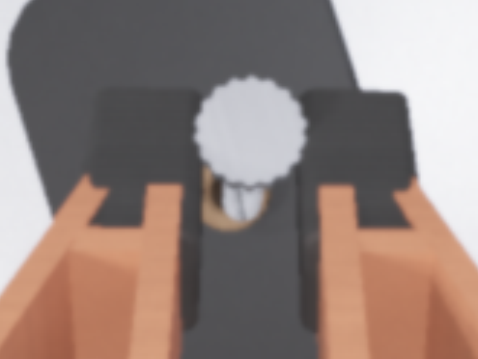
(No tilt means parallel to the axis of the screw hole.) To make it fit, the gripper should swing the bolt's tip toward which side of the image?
Right
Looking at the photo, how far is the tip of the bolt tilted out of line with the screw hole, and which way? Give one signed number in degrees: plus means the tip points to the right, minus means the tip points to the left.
-7.6°
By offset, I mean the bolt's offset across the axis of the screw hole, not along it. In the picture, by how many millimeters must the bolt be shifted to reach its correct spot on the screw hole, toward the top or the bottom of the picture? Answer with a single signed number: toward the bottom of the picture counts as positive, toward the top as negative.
-0.6 mm
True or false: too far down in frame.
True
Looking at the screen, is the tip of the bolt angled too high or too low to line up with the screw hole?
Too low
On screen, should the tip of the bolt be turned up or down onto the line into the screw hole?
up
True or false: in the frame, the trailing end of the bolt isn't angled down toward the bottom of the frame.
True
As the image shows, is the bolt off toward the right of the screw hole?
Yes
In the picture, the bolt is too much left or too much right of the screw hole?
Too much right
